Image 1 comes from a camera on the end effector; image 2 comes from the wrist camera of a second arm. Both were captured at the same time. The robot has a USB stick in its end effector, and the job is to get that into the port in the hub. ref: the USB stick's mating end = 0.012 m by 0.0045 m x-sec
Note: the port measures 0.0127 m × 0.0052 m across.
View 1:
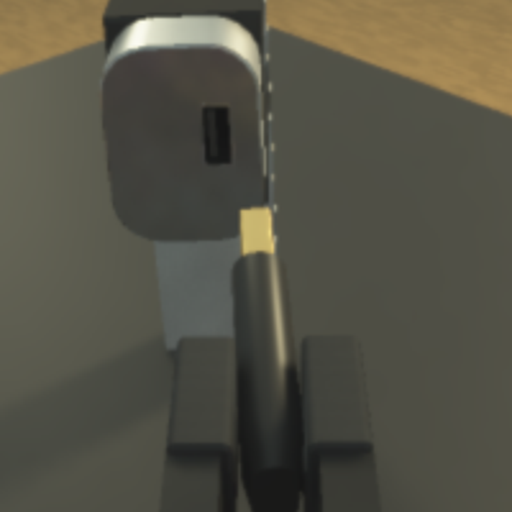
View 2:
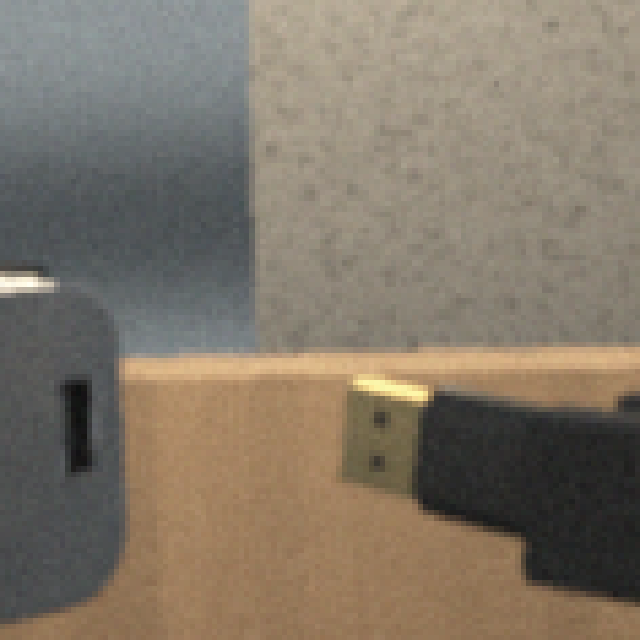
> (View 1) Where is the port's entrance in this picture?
(217, 135)

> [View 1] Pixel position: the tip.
(255, 238)

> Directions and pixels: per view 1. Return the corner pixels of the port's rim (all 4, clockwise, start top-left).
(201, 106), (228, 105), (232, 164), (205, 164)

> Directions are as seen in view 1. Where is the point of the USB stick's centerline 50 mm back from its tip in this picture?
(274, 494)

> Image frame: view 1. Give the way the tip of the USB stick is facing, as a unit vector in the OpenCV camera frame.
[-0.05, -0.49, 0.87]

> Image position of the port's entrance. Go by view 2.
(77, 427)

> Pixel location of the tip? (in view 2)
(353, 429)

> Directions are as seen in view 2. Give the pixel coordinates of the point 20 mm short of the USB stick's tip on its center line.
(491, 462)

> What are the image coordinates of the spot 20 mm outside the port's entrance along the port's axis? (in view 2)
(181, 443)

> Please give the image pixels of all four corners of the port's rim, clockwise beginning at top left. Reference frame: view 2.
(60, 381), (90, 376), (94, 471), (64, 477)

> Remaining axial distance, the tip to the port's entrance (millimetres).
42 mm

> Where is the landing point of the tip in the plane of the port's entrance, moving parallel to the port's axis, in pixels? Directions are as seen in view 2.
(119, 397)

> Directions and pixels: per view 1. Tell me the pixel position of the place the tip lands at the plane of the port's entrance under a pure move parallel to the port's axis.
(256, 120)

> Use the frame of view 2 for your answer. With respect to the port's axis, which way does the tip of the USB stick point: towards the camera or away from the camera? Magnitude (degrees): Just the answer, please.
towards, 4°

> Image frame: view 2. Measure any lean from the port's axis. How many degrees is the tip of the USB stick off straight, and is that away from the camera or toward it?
4°, toward the camera

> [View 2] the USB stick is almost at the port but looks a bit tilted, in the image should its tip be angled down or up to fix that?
its tip should be angled down.

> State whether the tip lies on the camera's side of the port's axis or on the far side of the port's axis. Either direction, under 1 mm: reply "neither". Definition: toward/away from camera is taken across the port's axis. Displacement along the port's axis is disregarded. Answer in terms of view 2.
far side

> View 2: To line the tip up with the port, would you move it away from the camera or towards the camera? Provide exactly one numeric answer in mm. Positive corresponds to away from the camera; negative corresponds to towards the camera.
-7

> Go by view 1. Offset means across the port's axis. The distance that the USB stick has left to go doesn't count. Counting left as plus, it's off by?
-7 mm

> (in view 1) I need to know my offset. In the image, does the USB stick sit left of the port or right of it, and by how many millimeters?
Right of it, 7 mm

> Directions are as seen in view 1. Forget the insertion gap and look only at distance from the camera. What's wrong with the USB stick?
Too close to the camera.

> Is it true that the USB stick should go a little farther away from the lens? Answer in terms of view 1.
Yes

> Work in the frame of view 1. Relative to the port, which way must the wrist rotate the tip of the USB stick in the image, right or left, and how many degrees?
Right, 3 degrees
